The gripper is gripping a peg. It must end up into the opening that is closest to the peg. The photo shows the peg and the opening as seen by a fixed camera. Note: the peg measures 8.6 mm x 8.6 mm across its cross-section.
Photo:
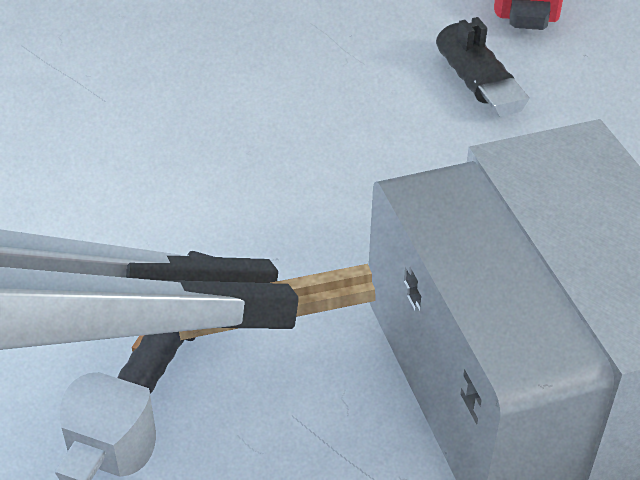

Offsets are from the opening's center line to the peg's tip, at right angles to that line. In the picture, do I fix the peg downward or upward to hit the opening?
Fix it downward in the picture.
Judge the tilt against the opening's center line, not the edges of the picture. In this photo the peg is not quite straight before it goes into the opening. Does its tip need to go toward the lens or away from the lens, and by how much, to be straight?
Away from the lens, 5.0°
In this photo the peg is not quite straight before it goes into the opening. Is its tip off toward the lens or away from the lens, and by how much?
Toward the lens, 5.0°
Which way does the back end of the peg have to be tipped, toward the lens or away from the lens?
Toward the lens
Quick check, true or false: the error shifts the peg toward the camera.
True
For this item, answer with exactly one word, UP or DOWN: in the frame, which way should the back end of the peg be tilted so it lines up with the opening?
DOWN
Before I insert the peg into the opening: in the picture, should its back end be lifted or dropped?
Dropped
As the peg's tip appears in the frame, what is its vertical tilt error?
Tip tilted down
